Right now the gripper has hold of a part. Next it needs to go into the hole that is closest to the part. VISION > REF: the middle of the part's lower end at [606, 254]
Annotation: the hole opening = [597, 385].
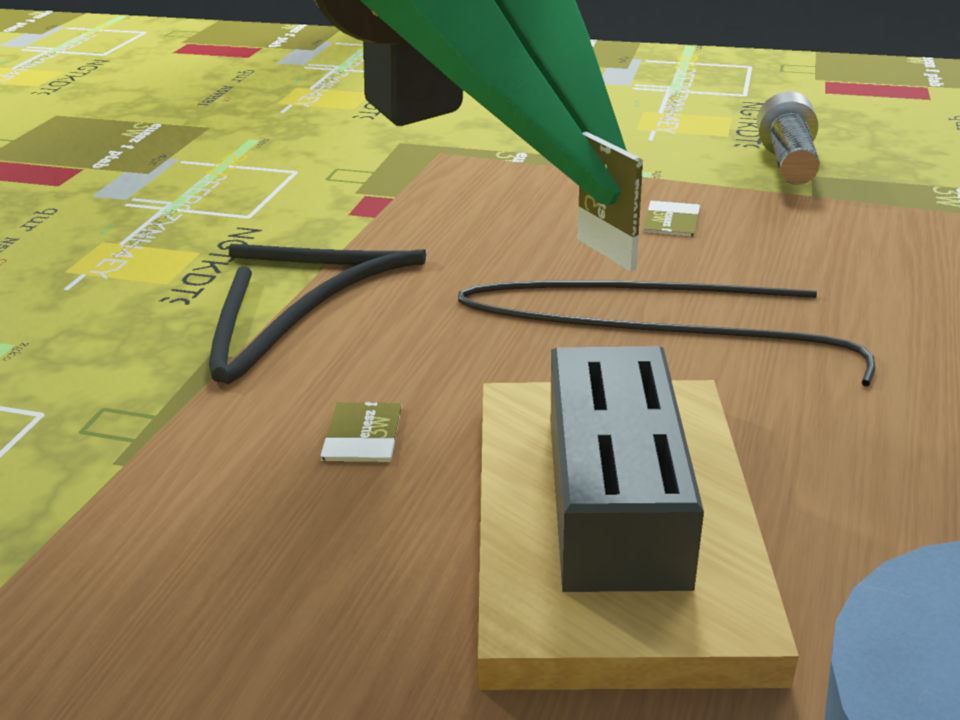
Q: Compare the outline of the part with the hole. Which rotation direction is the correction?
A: Clockwise
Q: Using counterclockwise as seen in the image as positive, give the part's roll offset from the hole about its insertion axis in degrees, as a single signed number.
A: 33
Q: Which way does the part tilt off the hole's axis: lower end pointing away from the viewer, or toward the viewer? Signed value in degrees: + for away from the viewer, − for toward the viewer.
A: 0
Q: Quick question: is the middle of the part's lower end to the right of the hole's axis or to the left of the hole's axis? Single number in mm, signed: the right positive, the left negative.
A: 0.9
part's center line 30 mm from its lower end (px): [610, 153]
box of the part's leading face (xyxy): [577, 237, 636, 272]
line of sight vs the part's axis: 63°
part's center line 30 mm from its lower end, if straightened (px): [610, 153]
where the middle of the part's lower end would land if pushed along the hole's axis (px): [600, 385]
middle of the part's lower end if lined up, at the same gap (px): [602, 254]
